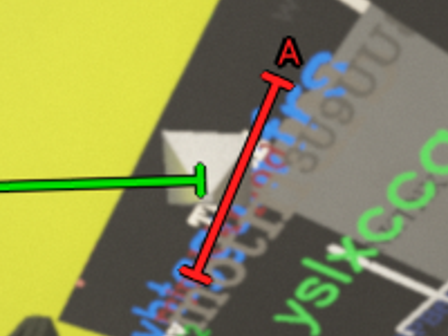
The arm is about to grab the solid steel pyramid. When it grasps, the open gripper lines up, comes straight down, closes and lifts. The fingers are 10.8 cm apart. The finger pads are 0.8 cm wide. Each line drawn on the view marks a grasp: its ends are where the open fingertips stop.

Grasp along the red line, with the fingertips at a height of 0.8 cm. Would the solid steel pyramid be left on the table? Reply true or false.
true
